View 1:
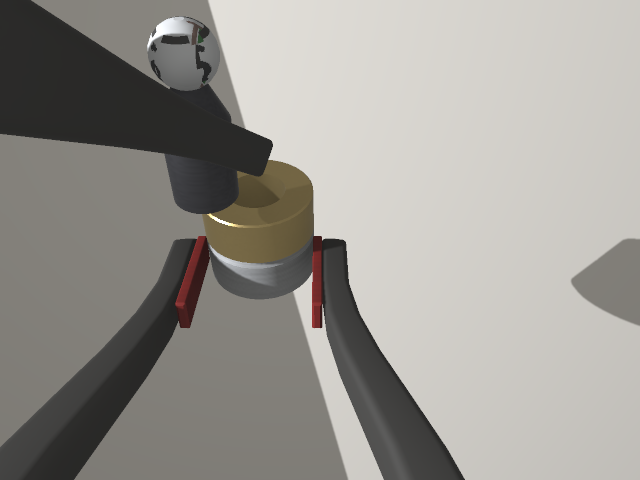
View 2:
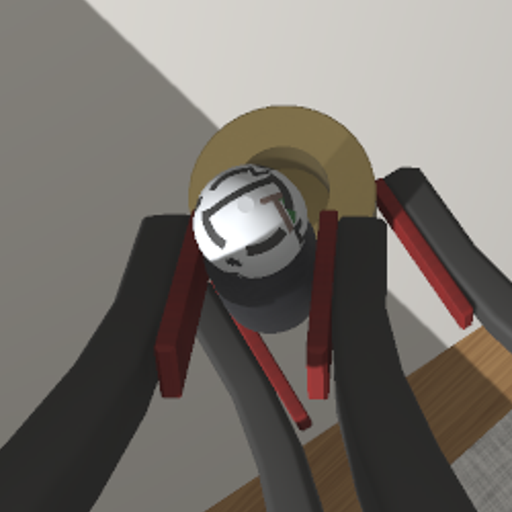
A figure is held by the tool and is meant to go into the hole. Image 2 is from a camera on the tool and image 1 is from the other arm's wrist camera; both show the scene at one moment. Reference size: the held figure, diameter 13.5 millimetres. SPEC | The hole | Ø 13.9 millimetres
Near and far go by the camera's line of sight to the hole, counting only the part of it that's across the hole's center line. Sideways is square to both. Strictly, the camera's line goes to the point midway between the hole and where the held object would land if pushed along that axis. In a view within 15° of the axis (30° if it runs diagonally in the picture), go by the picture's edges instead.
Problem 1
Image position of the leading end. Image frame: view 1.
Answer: (207, 195)

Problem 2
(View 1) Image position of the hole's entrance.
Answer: (256, 190)

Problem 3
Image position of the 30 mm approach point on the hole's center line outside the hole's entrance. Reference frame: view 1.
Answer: (243, 69)

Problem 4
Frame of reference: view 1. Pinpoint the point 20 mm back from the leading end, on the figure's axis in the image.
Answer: (193, 109)

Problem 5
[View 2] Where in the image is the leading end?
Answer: (271, 284)

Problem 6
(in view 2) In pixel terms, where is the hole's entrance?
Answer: (281, 191)

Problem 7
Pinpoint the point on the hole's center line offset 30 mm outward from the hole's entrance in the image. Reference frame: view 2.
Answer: (259, 114)

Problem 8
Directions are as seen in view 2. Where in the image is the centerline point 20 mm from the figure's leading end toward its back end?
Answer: (259, 246)

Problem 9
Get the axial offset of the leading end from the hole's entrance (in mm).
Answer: 8.3

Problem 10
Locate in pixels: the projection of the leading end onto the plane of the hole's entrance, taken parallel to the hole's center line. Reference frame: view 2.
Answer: (277, 297)

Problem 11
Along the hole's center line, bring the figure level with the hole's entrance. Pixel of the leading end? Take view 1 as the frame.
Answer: (212, 225)

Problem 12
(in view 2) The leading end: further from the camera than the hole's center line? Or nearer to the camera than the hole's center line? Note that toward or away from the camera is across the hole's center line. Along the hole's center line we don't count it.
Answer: nearer

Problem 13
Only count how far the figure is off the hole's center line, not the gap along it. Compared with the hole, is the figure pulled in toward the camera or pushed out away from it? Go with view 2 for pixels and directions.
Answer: Pulled in

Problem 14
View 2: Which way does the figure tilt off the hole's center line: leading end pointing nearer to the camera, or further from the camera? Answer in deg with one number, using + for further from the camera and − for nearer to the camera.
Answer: 1

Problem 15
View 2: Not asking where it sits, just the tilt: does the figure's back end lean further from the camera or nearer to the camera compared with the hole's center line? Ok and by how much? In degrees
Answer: 1° nearer

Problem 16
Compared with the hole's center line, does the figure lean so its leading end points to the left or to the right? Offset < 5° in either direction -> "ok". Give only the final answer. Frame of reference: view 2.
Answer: ok

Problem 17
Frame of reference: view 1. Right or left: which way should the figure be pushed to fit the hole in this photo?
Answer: It should be pushed to the right.

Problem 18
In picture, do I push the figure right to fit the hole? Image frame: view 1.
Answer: Yes
